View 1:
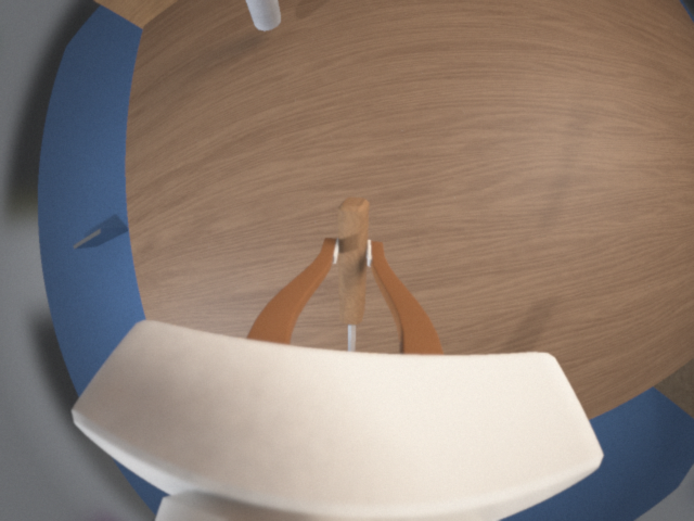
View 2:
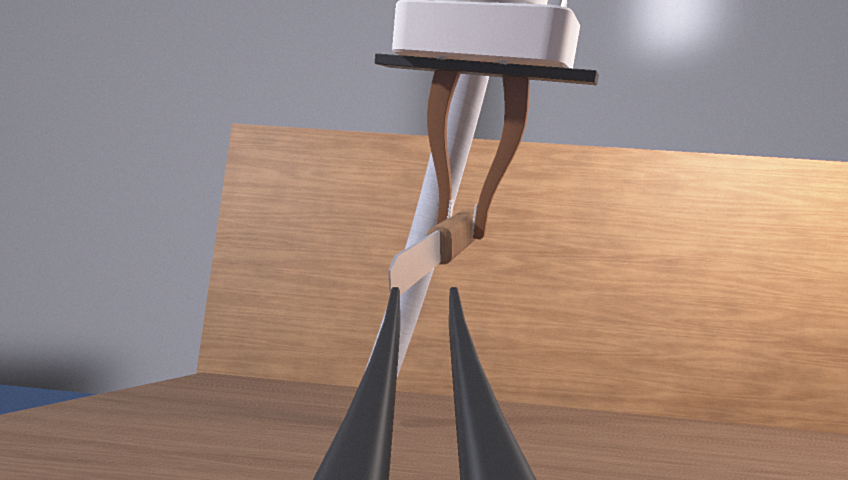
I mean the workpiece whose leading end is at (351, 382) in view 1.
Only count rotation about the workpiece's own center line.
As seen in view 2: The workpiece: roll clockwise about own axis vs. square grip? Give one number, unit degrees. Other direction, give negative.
-9
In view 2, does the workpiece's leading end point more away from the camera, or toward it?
toward
